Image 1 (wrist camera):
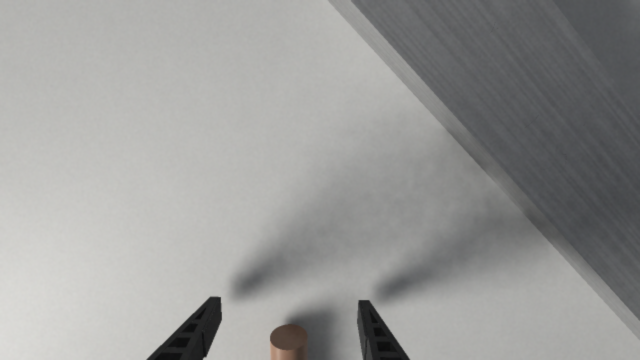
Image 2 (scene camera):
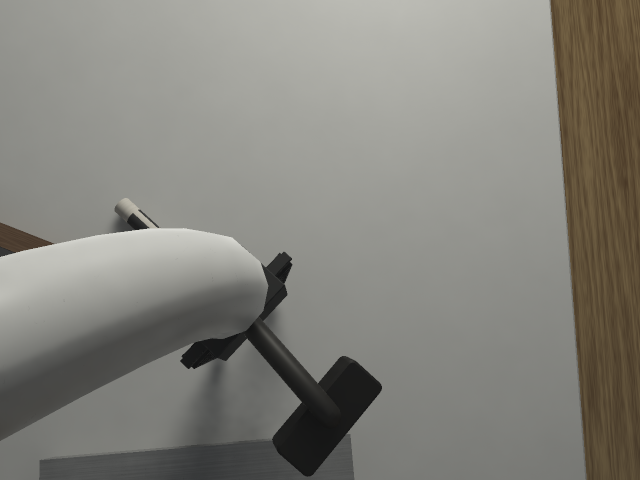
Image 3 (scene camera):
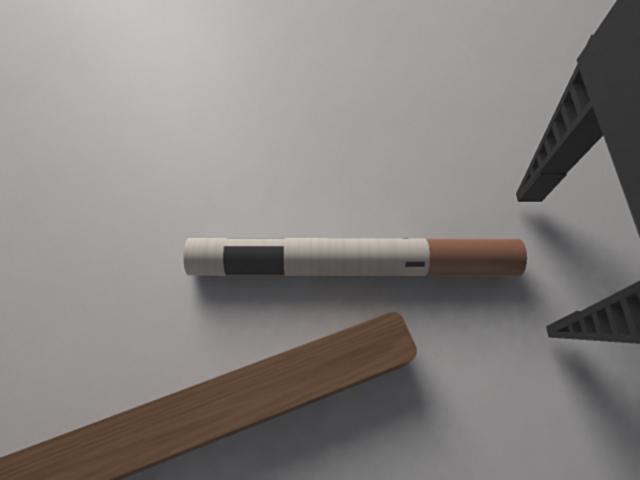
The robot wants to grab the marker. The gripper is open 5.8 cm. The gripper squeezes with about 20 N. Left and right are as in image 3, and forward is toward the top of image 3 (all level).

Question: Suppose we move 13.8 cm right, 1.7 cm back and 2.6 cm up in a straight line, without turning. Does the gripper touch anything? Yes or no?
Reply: Yes
